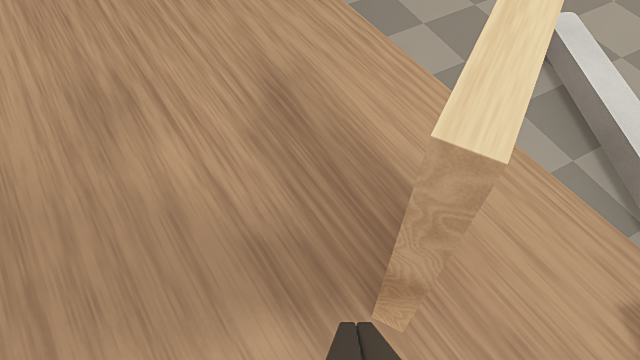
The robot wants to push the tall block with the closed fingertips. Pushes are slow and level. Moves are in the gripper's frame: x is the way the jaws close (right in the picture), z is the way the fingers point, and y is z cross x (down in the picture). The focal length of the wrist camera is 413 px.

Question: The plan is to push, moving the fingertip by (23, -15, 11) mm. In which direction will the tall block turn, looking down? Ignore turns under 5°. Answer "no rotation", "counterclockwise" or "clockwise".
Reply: counterclockwise

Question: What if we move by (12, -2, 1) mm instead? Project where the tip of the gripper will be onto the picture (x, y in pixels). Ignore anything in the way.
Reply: (392, 329)
